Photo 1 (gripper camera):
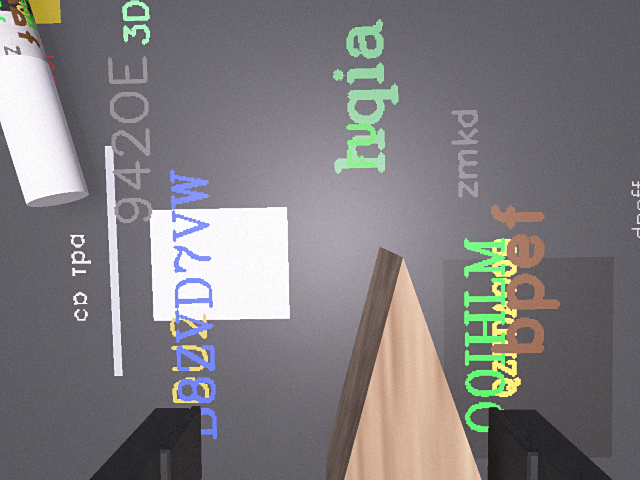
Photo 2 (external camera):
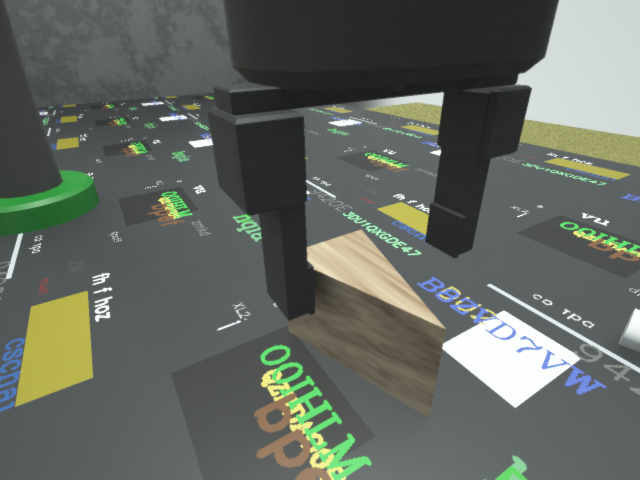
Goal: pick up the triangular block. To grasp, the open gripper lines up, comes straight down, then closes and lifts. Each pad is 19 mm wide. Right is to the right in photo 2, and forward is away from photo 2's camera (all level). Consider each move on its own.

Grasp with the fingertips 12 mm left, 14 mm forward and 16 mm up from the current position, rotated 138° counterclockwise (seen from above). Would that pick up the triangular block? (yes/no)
no

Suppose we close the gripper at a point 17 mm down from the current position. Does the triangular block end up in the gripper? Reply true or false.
true

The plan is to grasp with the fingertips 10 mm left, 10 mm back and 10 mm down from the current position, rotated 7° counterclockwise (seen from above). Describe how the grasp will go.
It's held firmly, and lifts cleanly.
